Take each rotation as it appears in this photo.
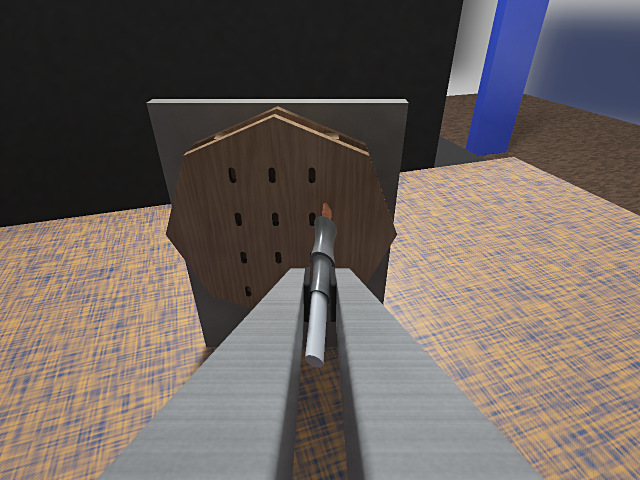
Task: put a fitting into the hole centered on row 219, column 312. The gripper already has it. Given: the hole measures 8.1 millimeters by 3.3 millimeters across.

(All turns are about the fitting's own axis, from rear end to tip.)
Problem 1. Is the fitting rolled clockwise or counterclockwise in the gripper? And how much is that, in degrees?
Counterclockwise, 27°
